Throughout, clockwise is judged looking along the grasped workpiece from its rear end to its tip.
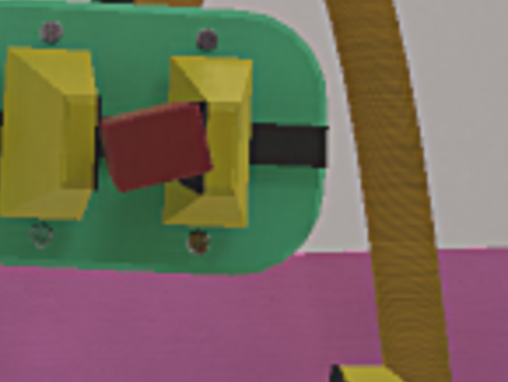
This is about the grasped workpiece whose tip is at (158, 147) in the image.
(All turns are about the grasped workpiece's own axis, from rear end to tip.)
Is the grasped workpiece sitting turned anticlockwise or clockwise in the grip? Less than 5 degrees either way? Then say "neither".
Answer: clockwise
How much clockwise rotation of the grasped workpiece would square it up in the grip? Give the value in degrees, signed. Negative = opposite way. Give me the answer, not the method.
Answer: -16
